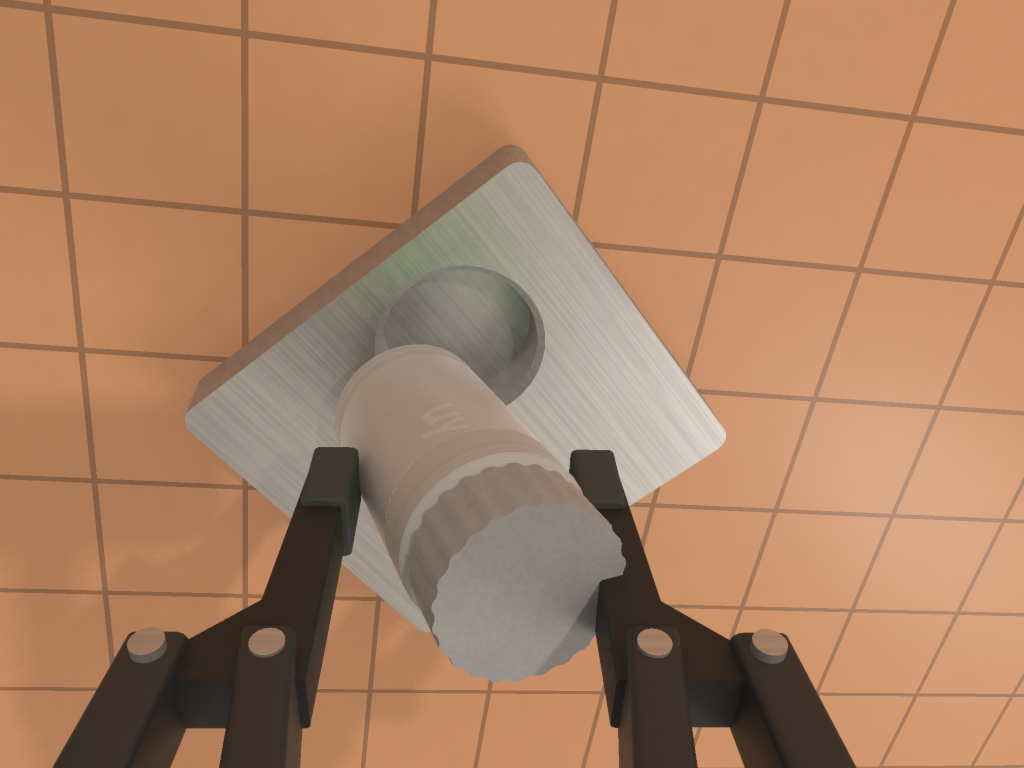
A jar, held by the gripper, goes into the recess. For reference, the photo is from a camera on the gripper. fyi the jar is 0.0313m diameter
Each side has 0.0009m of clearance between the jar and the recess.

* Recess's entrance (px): (460, 346)
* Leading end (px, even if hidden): (408, 412)
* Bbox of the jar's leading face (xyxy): [342, 350, 470, 471]
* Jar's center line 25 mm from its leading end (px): (444, 466)
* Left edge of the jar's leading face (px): (343, 426)
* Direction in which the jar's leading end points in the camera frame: [-0.36, -0.36, 0.86]
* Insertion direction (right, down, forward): [-0.11, -0.48, 0.87]
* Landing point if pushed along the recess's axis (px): (407, 393)
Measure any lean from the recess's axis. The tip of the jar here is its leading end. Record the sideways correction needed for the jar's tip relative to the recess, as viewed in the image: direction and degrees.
Right, 15°
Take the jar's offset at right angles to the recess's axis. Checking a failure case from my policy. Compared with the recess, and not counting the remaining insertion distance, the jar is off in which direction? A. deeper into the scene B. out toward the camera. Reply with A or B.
A
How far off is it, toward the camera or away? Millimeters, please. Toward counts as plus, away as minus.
-10.0 mm
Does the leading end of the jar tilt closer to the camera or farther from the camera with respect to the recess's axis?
Farther
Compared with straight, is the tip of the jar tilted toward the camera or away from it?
The tip is tilted 5° away from the camera.
